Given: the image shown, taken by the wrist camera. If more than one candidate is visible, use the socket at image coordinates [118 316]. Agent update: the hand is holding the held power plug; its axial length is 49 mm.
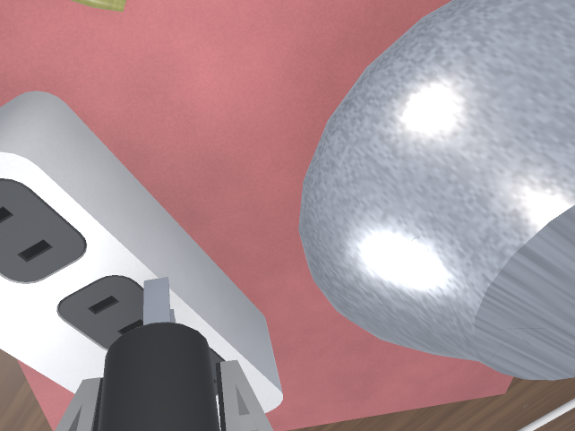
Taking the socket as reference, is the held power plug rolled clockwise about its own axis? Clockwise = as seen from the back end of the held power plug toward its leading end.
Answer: Yes
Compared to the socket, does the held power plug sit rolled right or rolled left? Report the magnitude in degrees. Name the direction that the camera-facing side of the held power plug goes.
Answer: Right, 28°
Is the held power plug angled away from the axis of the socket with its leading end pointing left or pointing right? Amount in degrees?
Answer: Left, 2°
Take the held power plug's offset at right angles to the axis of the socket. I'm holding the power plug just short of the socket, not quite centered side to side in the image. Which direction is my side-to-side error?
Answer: Rightward.
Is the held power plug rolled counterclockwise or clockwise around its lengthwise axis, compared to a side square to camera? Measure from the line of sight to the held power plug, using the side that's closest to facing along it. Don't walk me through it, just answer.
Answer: Counterclockwise
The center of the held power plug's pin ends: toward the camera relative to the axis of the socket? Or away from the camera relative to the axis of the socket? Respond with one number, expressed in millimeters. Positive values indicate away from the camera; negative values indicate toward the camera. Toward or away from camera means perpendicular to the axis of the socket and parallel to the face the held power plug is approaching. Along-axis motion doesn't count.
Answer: -8.8
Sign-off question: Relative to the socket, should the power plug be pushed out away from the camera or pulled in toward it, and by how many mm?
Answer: Out away from the camera, 8.8 mm
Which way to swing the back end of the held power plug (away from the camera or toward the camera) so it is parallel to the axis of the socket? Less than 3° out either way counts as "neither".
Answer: neither
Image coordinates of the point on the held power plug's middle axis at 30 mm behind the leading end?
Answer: [162, 417]
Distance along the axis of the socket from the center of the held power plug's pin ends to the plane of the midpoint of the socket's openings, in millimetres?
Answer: 0.3 mm
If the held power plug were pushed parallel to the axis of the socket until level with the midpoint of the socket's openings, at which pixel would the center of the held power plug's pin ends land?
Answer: [159, 294]
